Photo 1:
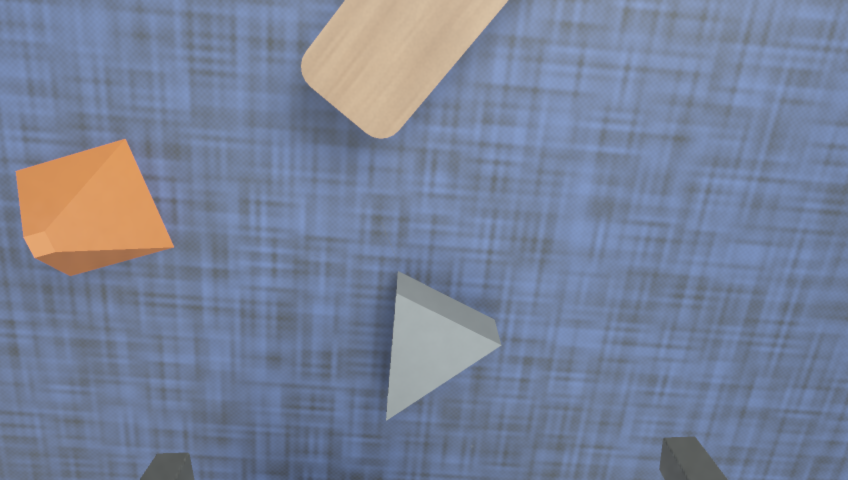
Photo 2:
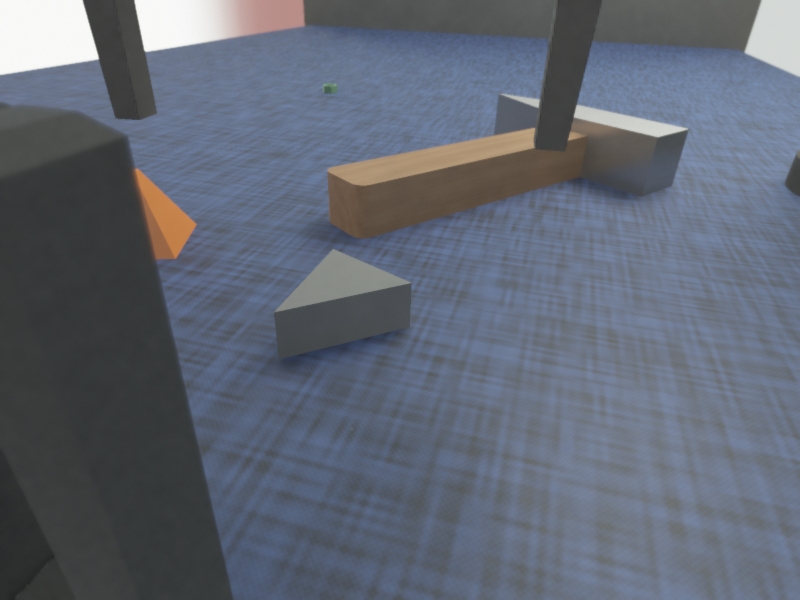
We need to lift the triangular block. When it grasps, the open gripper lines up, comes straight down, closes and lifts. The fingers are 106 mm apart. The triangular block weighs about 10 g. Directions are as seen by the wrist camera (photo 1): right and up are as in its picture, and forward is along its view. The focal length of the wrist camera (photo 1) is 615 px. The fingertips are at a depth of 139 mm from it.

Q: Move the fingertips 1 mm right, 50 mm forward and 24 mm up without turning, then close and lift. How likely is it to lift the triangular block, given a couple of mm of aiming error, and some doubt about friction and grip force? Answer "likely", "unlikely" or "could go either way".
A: could go either way
